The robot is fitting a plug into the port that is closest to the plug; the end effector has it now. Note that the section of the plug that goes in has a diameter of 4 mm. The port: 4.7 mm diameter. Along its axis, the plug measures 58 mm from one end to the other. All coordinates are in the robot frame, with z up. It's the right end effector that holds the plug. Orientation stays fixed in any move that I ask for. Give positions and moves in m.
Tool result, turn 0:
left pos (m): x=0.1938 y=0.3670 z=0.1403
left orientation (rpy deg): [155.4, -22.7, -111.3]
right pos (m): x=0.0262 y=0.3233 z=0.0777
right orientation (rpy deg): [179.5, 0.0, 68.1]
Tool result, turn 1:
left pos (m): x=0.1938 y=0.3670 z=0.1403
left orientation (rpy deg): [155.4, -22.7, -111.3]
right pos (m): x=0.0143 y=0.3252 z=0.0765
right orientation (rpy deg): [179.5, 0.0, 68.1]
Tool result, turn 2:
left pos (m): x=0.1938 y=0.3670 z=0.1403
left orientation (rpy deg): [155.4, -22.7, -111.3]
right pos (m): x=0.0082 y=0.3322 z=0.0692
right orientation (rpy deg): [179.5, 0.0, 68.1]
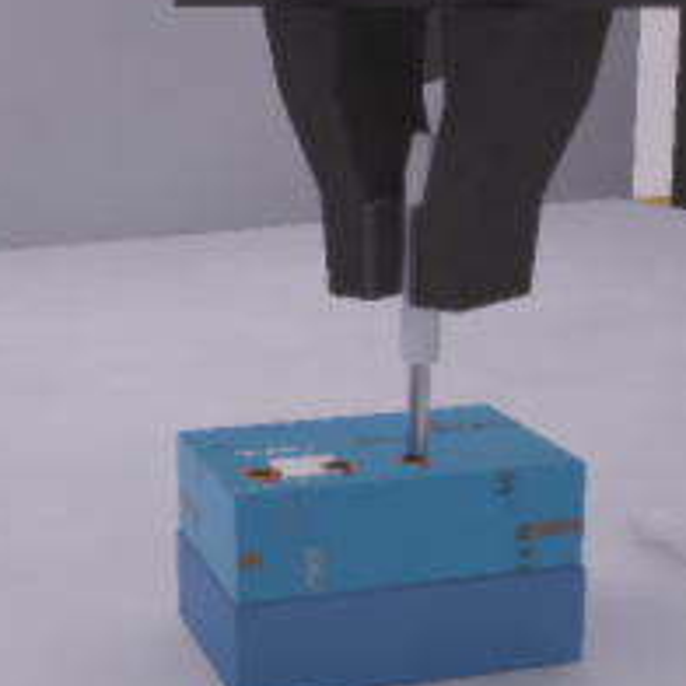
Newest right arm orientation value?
[179.5, 0.0, 68.1]

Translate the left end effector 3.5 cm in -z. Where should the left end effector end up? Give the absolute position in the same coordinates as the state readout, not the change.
x=0.1938 y=0.3670 z=0.1053
